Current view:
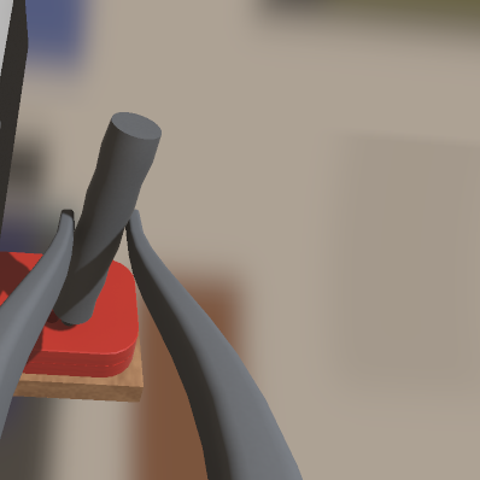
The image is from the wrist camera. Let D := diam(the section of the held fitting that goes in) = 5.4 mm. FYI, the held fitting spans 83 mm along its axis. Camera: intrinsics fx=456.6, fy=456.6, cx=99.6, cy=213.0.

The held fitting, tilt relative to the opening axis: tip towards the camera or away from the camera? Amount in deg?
1° away

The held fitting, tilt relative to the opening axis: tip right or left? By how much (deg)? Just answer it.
10° left

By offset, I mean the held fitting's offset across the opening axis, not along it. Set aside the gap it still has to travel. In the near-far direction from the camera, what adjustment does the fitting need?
Move it farther from the camera.

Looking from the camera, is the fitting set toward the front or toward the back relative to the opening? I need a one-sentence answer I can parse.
It is set toward the front.

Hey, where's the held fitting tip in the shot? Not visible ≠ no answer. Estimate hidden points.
(68, 320)

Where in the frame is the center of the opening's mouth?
(51, 316)

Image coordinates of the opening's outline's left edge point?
(44, 316)

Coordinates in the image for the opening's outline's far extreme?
(52, 310)

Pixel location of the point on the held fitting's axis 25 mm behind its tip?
(84, 274)

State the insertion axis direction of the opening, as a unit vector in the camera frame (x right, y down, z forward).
[-0.10, 0.79, 0.61]

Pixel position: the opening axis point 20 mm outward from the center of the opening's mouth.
(53, 279)

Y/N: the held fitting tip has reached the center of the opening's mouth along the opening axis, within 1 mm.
yes

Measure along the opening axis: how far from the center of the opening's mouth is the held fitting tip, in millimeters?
0.6 mm

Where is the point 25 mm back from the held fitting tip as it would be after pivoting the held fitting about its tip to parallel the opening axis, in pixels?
(72, 272)

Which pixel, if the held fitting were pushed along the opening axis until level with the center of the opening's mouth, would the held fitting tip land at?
(68, 321)

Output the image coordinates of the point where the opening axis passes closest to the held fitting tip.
(51, 315)
